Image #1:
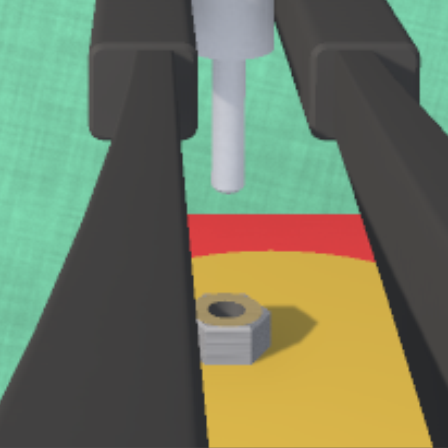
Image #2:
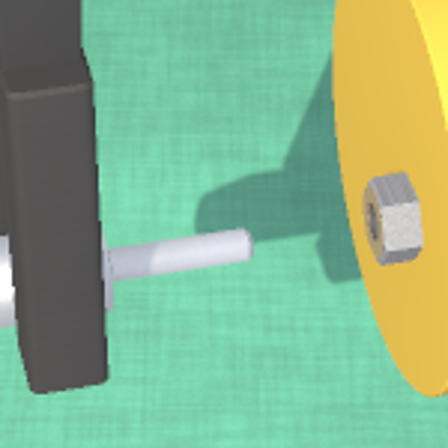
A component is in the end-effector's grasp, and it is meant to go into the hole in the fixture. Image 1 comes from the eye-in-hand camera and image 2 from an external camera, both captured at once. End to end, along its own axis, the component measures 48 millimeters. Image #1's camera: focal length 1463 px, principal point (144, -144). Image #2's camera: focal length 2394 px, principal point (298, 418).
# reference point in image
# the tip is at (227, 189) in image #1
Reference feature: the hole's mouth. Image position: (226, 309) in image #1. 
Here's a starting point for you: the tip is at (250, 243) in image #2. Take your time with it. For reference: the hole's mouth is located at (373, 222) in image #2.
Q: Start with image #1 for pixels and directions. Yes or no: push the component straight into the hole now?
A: Yes. It's lined up and straight, so slide it straight in.
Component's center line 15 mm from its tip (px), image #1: (228, 70)
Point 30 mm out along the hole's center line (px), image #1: (228, 74)
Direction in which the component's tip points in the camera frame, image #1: [0.00, 0.99, 0.17]
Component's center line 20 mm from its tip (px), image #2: (87, 268)
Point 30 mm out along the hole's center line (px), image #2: (132, 260)
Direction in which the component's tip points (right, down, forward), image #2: [0.97, -0.16, 0.20]
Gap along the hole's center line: 0.0154 m
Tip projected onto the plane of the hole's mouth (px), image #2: (373, 224)
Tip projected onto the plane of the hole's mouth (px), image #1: (226, 308)
